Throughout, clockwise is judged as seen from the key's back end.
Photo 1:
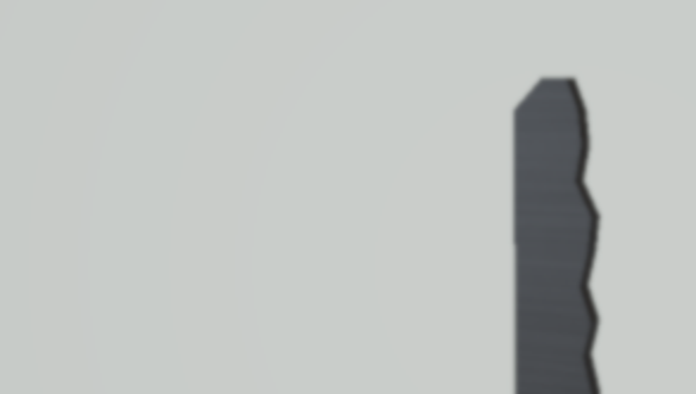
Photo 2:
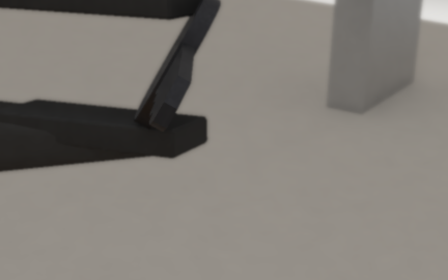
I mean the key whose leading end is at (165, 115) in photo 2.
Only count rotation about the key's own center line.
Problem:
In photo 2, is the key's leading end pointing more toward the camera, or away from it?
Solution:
toward
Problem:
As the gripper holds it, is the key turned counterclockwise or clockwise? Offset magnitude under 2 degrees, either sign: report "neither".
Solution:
counterclockwise
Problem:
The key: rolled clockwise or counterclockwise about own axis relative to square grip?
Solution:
counterclockwise
